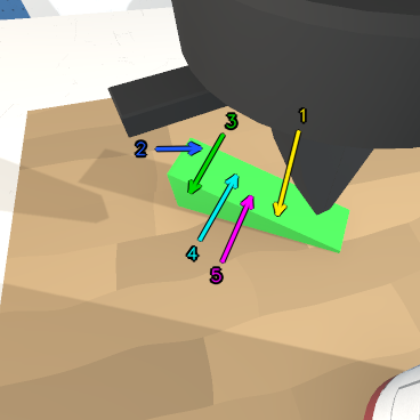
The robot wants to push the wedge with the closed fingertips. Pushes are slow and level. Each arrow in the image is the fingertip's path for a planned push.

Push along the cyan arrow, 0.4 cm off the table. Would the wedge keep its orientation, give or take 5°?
No.
